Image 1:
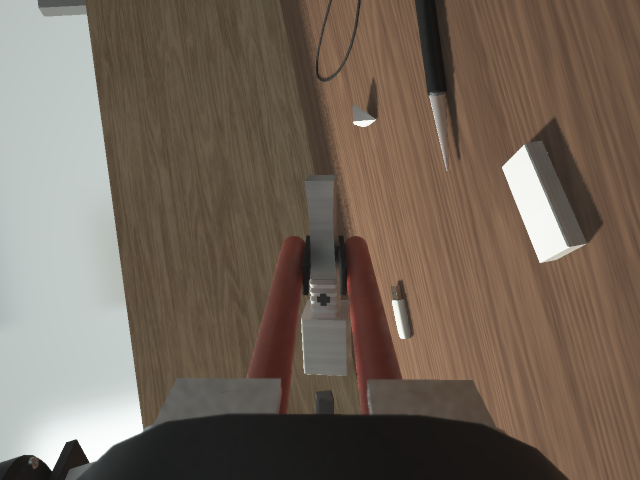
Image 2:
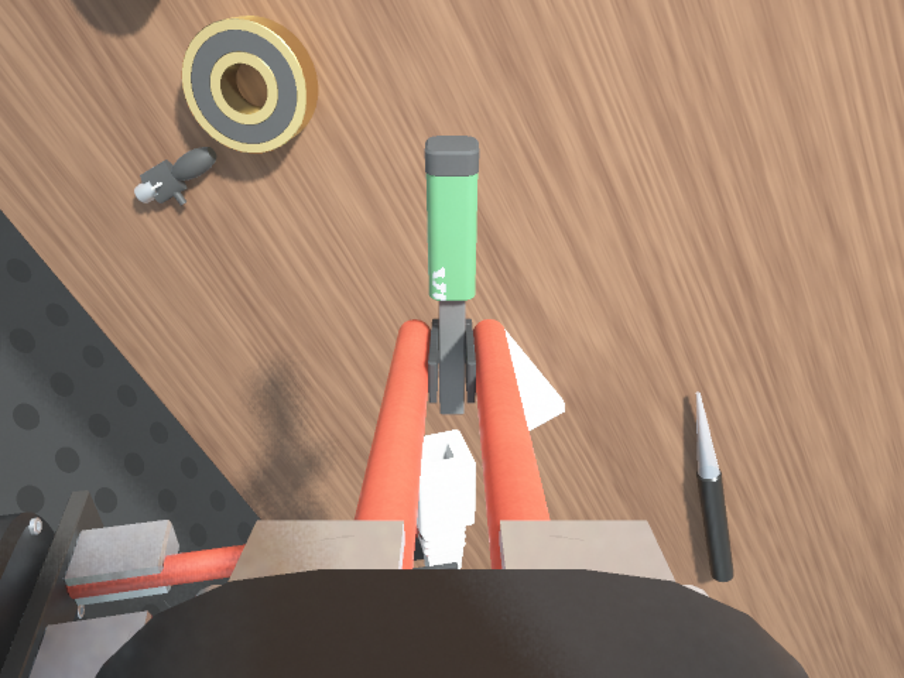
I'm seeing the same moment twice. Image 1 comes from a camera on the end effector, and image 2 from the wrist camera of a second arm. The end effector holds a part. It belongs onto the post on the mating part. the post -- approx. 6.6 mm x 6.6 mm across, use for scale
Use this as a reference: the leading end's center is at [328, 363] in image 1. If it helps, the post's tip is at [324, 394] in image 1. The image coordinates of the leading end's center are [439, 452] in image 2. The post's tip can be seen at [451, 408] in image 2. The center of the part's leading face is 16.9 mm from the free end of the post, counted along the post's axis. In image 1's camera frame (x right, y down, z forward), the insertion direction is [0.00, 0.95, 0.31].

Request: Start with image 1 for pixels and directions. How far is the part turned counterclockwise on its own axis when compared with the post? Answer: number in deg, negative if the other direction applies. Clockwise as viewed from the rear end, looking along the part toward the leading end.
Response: -17
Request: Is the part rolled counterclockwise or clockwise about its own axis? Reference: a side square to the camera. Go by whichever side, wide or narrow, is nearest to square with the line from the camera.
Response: Clockwise
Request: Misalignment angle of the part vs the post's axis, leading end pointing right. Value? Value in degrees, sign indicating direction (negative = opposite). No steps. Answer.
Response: 2
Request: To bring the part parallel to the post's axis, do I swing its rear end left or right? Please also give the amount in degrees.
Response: Right, 2°
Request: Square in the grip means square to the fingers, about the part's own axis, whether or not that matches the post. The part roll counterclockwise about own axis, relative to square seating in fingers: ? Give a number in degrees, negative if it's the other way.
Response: -7
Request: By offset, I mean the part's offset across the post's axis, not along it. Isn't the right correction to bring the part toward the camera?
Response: No
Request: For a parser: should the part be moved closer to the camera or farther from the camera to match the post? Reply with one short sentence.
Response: It should be moved farther from the camera.
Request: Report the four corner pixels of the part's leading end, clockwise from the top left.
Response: [310, 350], [351, 352], [348, 376], [303, 374]
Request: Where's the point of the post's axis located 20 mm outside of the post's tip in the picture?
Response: [325, 351]
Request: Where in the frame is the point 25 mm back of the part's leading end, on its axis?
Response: [326, 304]
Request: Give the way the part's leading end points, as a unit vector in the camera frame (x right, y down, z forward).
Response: [0.04, 0.95, 0.31]
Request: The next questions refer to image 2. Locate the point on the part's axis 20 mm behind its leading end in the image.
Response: [440, 502]
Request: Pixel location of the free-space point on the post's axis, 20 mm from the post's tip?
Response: [451, 461]
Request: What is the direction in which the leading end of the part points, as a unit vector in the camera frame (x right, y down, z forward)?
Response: [-0.01, -0.85, -0.53]
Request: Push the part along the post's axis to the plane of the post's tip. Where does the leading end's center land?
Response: [438, 406]
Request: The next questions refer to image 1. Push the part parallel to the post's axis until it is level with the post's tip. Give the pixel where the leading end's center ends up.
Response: [328, 399]
